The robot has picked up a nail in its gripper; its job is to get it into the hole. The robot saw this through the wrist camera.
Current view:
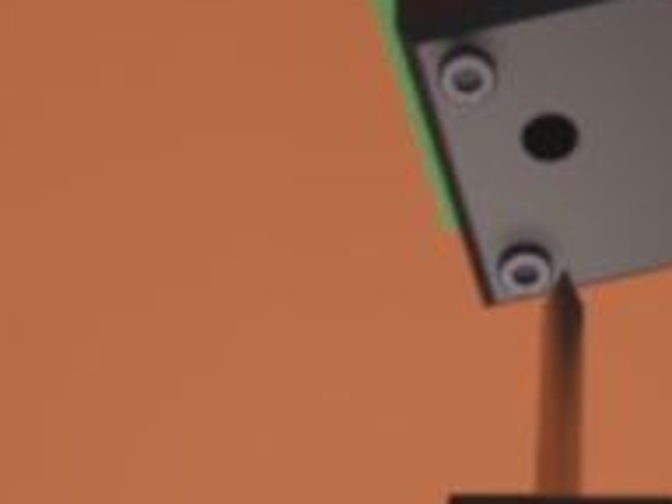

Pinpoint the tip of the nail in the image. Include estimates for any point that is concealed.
[564, 272]
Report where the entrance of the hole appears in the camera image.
[549, 137]
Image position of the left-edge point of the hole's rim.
[520, 140]
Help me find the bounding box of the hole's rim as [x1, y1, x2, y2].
[520, 112, 579, 162]
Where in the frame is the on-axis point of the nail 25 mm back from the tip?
[558, 469]
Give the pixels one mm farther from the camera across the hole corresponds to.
8.9
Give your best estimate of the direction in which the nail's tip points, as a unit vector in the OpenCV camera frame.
[0.01, -0.58, 0.82]
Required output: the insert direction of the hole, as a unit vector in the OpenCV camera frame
[-0.07, -0.58, 0.81]
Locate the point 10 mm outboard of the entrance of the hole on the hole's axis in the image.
[556, 197]
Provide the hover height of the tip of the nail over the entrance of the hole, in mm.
21.6 mm
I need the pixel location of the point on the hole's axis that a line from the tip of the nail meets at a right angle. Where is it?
[564, 273]
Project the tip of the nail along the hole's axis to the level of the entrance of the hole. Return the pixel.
[550, 136]
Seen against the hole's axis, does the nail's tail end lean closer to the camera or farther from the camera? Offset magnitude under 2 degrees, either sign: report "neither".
neither
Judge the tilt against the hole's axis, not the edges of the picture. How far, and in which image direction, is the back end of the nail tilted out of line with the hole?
5° to the left
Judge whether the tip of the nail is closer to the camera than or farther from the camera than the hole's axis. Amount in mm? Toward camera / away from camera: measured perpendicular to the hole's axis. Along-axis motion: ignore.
closer, 0.1 mm
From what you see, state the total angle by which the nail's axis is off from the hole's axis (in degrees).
5 degrees
